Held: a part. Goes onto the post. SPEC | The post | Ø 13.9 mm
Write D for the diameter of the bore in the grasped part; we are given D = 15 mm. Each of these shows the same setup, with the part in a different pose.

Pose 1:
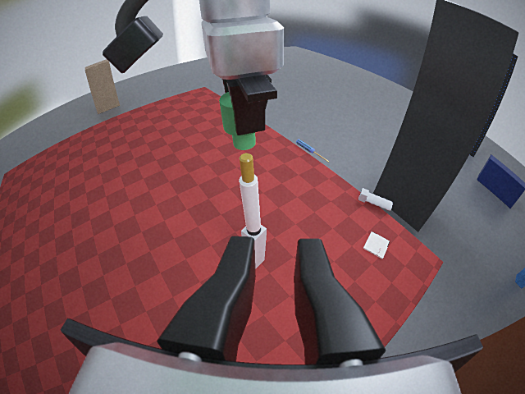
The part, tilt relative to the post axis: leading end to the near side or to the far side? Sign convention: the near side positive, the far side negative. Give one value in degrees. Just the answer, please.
0

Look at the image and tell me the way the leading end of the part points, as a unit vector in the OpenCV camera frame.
[0.03, 0.64, 0.77]

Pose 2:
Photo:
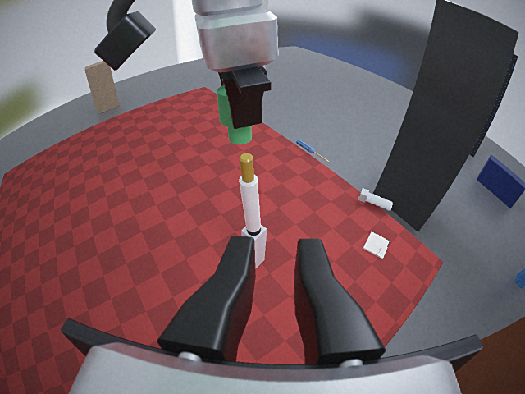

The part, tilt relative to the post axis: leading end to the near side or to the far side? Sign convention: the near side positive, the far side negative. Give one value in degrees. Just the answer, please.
4

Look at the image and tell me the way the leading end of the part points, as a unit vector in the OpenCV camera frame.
[-0.02, 0.69, 0.72]

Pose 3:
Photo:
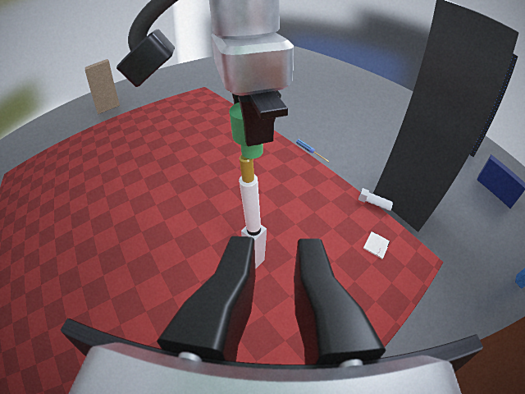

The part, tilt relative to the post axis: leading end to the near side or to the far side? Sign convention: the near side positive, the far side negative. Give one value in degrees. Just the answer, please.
0

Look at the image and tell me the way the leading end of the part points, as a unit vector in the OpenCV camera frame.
[0.02, 0.64, 0.77]

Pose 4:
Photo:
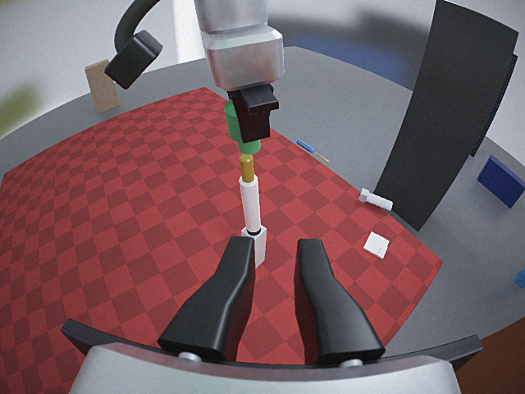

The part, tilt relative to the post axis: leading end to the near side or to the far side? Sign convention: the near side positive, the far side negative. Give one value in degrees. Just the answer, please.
-4

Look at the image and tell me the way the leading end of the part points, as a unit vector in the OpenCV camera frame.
[0.05, 0.58, 0.82]

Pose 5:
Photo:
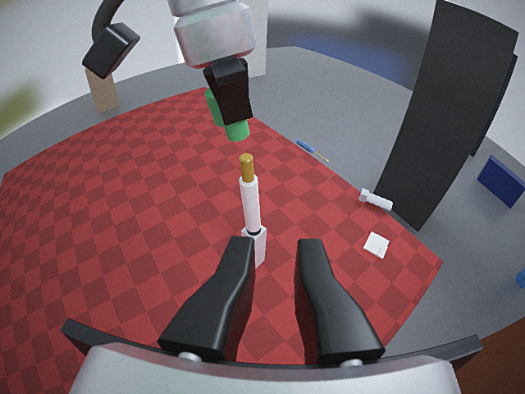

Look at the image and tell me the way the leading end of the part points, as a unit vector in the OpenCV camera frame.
[0.17, 0.63, 0.76]

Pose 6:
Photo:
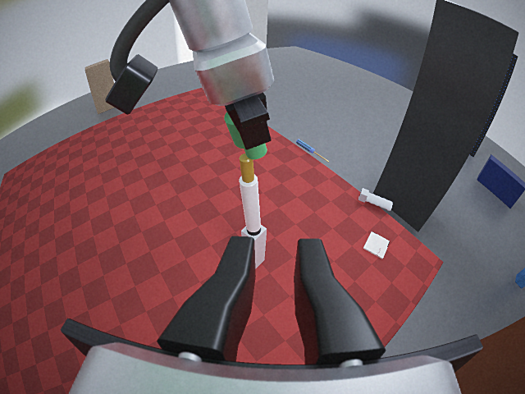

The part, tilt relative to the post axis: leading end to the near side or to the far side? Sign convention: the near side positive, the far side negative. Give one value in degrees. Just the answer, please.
-2

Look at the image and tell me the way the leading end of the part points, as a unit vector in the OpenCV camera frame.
[0.22, 0.58, 0.78]

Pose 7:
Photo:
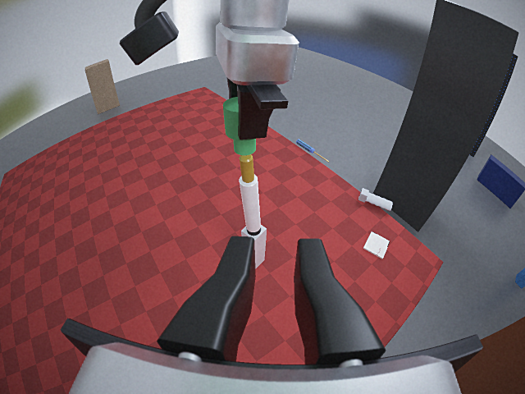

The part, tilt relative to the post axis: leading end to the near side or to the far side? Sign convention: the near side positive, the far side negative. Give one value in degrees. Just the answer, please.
4

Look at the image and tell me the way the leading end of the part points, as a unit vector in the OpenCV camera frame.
[-0.01, 0.70, 0.72]

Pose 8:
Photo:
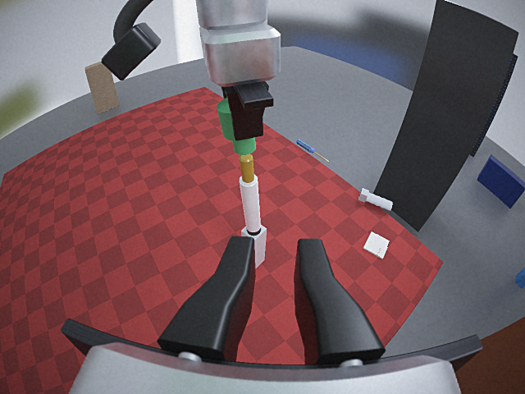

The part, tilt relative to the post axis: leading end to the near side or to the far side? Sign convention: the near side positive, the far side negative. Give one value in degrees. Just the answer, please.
2

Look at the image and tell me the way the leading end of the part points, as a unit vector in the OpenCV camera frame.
[0.10, 0.65, 0.75]
